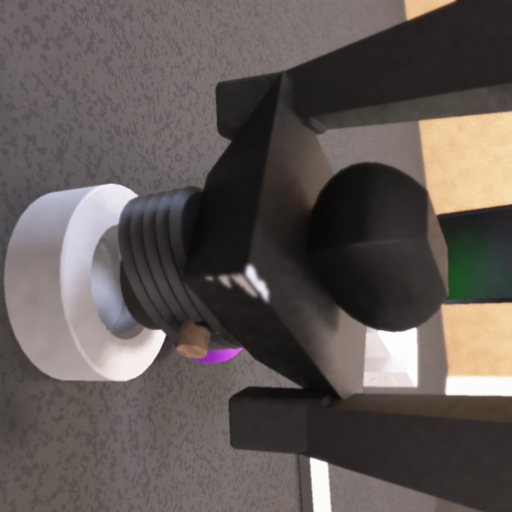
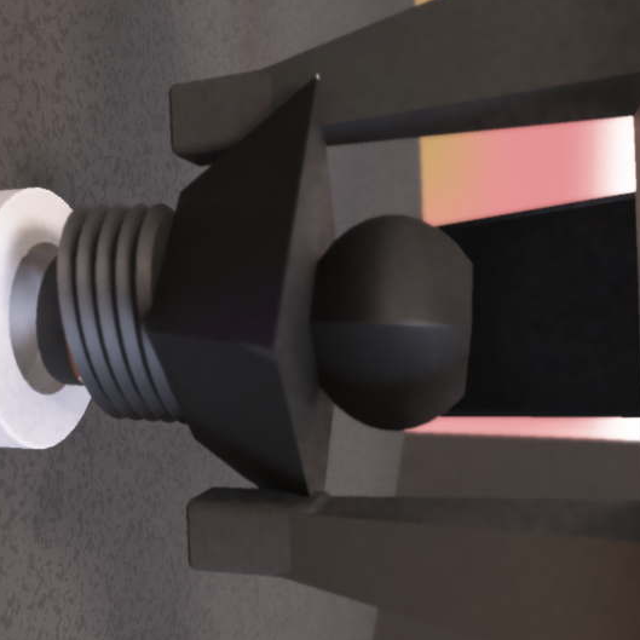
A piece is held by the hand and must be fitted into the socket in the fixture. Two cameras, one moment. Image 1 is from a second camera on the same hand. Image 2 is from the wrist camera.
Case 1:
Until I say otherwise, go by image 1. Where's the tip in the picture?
(148, 281)
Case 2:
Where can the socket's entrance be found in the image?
(125, 281)
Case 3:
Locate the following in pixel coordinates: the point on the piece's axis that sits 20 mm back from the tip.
(258, 267)
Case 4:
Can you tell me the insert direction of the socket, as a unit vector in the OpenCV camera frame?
[-0.90, 0.06, 0.43]
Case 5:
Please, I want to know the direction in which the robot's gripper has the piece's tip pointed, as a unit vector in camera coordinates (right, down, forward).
[-0.87, 0.11, 0.48]
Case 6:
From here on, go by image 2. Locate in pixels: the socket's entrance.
(49, 318)
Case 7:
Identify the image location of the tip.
(65, 317)
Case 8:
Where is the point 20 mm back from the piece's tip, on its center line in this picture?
(226, 323)
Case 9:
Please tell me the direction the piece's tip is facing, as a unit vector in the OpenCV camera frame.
[-0.95, -0.04, 0.31]
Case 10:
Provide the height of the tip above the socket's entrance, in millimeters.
3.2
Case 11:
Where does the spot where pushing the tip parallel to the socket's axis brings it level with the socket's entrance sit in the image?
(41, 317)
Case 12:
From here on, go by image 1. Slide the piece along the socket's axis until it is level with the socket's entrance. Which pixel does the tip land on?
(131, 282)
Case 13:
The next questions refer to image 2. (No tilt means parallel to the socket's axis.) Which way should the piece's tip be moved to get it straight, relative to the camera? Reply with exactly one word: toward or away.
away
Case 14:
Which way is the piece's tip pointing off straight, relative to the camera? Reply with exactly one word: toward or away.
toward
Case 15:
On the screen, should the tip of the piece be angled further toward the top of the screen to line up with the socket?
No
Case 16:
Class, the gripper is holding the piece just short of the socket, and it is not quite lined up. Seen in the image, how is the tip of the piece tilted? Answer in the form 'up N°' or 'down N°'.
up 3°
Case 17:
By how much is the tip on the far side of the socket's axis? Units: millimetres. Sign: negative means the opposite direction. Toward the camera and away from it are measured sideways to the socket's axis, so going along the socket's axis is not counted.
-1.9
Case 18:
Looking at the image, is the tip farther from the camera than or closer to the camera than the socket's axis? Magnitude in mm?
1.9 mm closer
